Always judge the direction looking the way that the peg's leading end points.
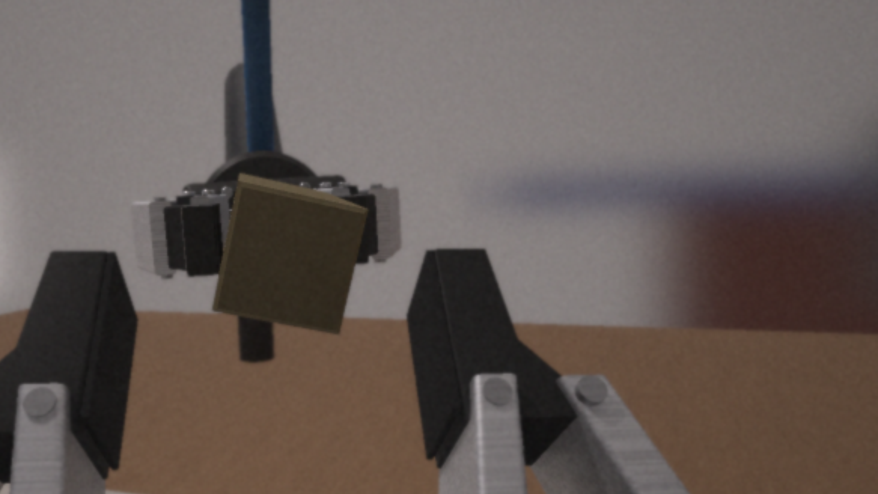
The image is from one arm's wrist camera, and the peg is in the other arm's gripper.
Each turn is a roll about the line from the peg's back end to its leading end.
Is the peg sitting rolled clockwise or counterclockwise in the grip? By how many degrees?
16° counterclockwise
